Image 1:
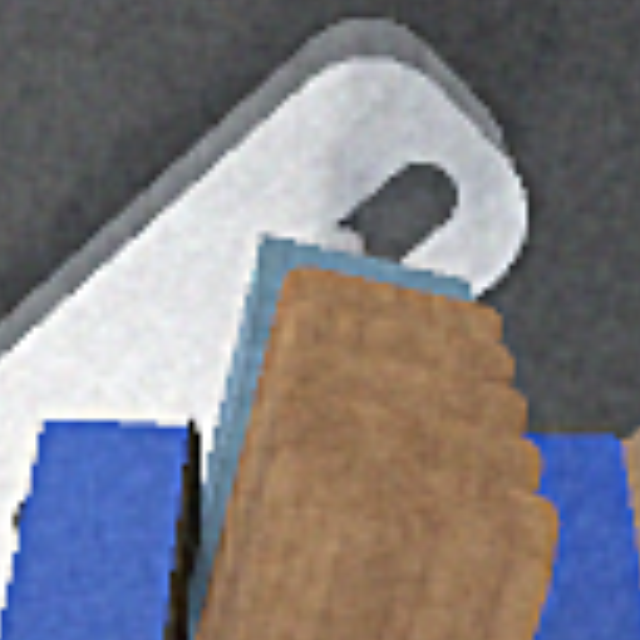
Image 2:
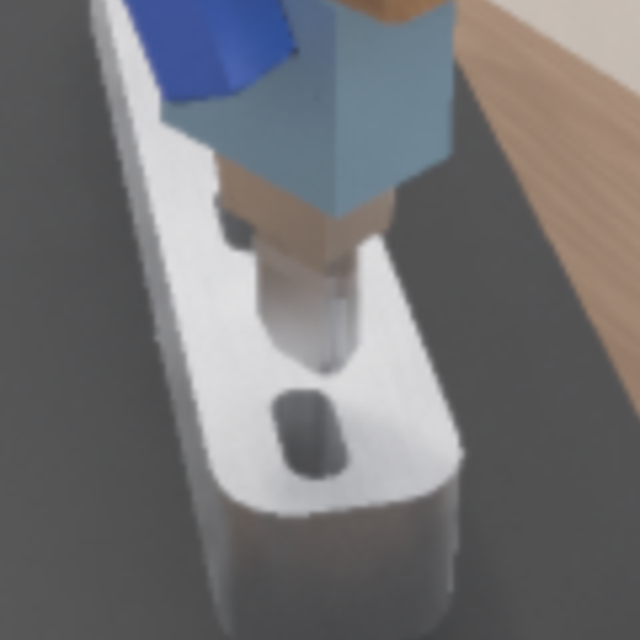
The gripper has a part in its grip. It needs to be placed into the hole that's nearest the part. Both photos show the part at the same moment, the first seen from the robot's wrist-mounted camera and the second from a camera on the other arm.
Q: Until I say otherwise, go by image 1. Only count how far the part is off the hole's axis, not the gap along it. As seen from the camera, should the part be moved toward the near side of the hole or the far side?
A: near

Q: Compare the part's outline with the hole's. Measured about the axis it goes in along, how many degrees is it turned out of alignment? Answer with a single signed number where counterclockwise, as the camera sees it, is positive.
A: +34 degrees

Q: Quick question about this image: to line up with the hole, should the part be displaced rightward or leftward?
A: It should be displaced rightward.

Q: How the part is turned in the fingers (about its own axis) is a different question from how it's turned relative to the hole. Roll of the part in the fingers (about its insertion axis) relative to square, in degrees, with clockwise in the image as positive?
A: 12°

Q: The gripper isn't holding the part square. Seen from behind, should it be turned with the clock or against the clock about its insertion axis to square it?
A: It should be turned against the clock.
